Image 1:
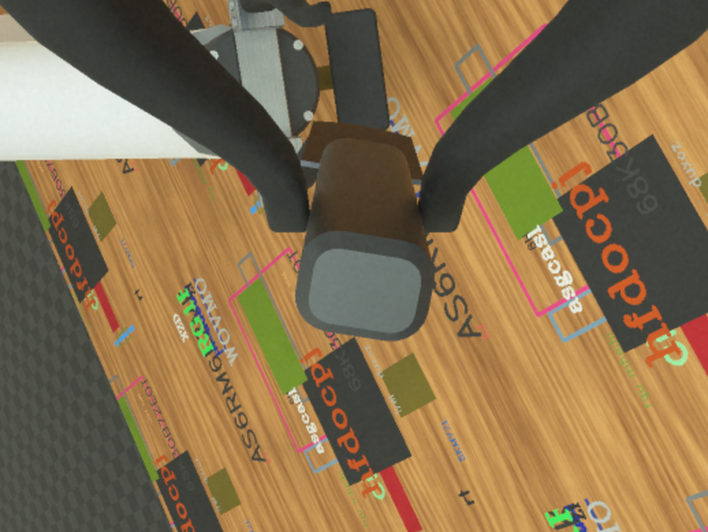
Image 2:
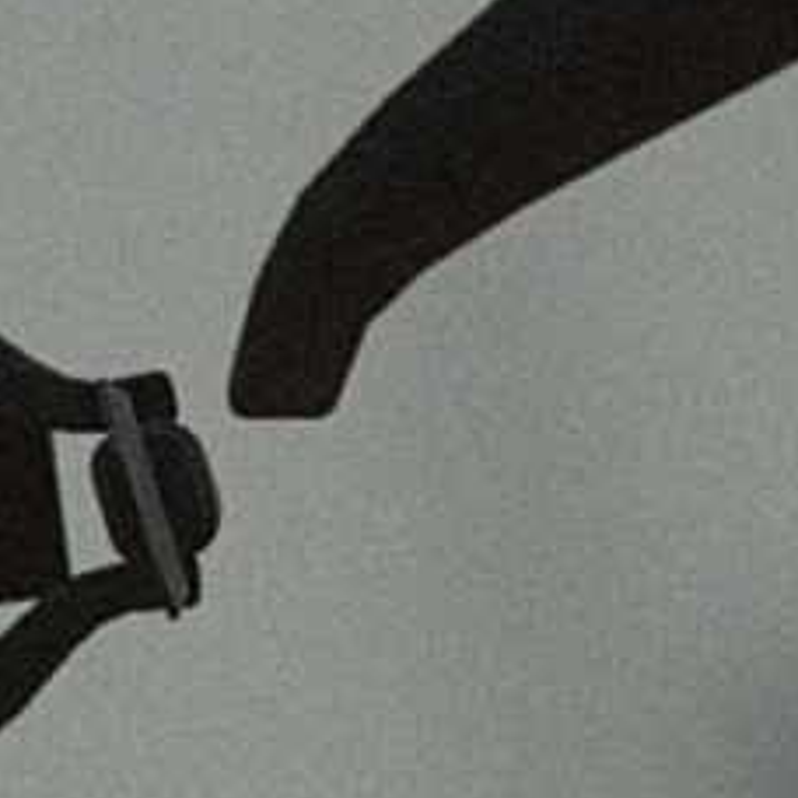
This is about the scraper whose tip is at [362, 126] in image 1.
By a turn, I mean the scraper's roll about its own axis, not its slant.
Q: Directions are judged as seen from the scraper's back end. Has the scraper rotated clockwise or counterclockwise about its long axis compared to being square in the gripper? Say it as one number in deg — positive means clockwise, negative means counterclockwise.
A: 9.6
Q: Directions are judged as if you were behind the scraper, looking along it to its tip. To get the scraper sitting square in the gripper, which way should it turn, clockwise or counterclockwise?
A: Counterclockwise
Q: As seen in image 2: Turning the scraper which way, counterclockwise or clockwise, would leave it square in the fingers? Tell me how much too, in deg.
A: Clockwise, 9.6°
